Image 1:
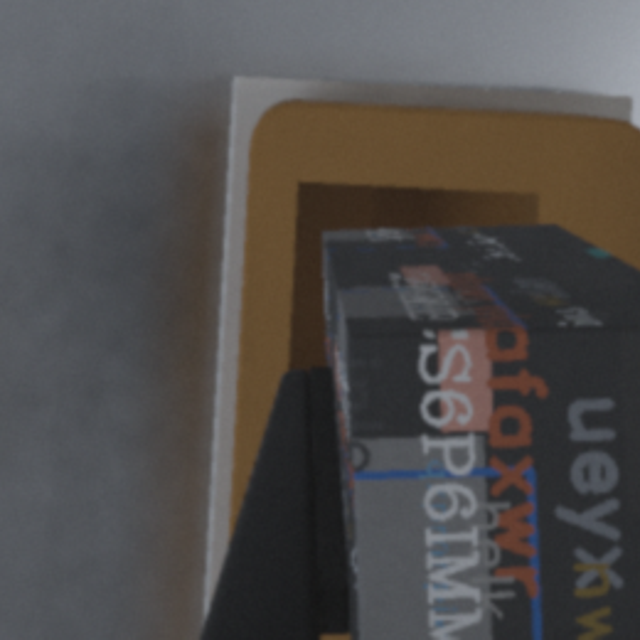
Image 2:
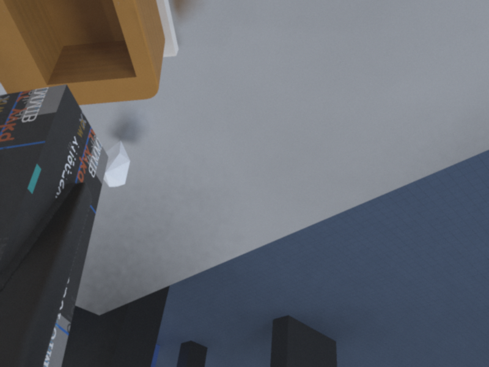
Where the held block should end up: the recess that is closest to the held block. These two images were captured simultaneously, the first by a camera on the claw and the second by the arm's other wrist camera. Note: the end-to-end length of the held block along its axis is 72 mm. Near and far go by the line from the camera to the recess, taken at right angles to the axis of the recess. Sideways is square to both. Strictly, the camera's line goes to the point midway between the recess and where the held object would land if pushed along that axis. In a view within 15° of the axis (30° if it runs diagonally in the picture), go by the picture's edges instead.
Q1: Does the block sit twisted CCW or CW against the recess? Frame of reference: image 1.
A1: It sits twisted 5° CCW.

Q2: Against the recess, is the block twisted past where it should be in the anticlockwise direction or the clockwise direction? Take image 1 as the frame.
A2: anticlockwise

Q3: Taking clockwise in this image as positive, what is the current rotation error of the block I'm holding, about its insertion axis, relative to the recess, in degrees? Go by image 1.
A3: -5°

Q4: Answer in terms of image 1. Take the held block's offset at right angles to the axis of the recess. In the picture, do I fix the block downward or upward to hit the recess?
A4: Fix it downward in the picture.

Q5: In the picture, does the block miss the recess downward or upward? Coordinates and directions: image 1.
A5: It misses upward in the picture.

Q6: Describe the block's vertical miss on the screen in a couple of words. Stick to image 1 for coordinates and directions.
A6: Too far up
